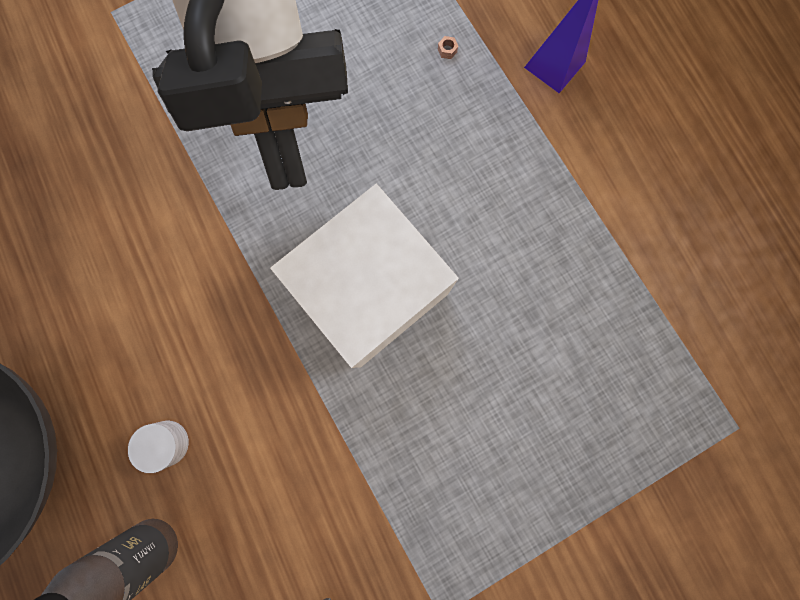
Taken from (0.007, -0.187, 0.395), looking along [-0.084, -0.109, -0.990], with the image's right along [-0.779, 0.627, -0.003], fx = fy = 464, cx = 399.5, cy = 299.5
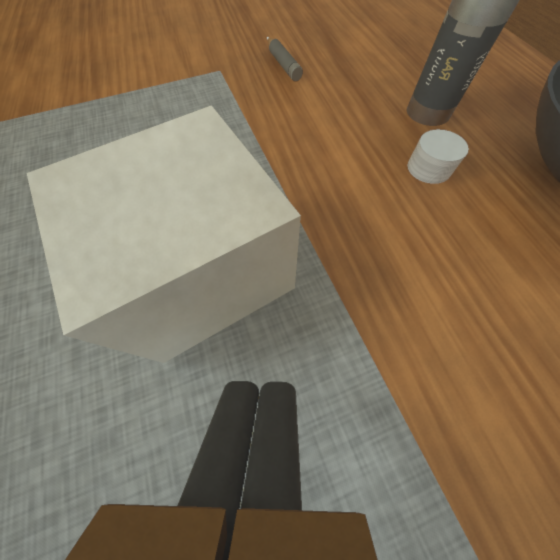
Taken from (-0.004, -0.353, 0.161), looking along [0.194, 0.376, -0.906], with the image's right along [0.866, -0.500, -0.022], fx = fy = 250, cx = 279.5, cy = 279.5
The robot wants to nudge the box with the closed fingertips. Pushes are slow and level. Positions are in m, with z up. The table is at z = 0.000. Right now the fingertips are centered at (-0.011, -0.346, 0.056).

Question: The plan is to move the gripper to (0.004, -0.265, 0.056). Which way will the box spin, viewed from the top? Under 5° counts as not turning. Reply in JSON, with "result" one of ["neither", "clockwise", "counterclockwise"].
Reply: {"result": "counterclockwise"}
